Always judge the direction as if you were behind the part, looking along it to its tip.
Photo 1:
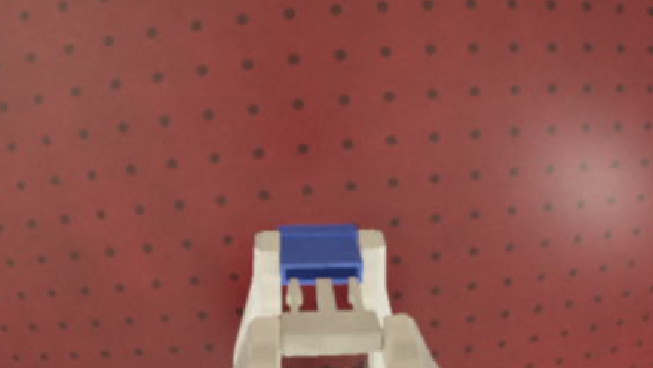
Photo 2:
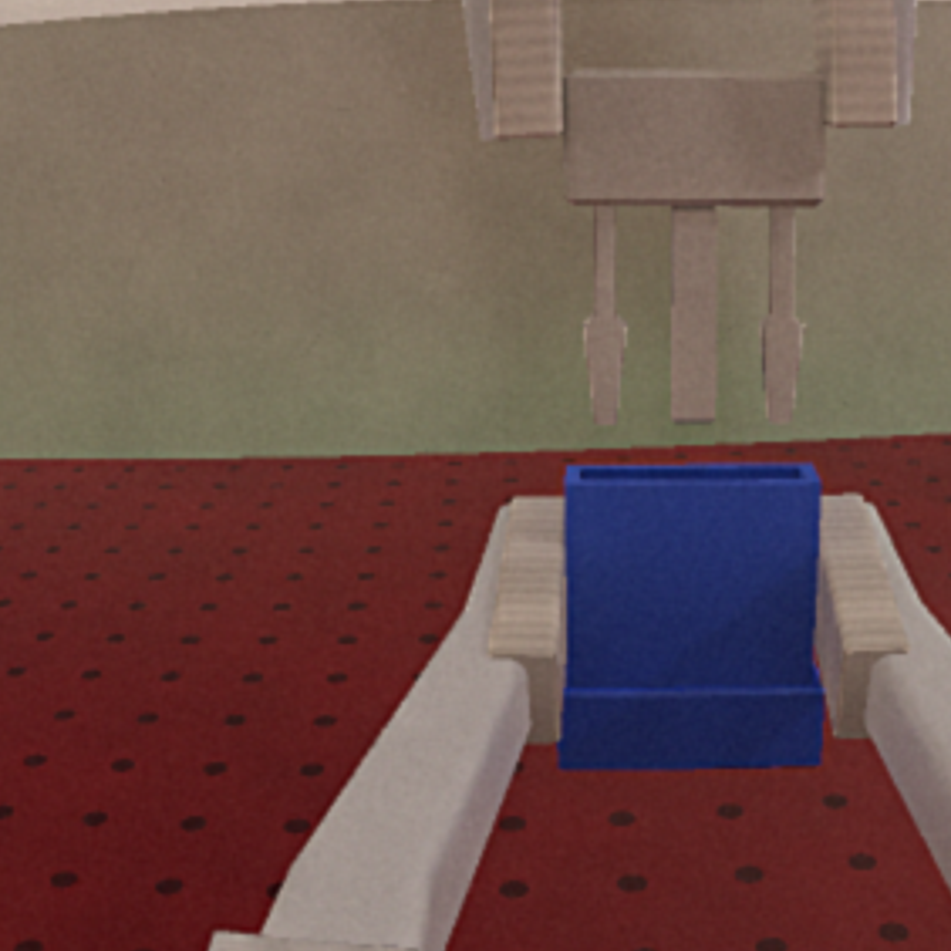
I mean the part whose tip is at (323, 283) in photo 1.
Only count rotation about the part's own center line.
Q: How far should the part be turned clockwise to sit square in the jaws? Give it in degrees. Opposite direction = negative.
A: 0
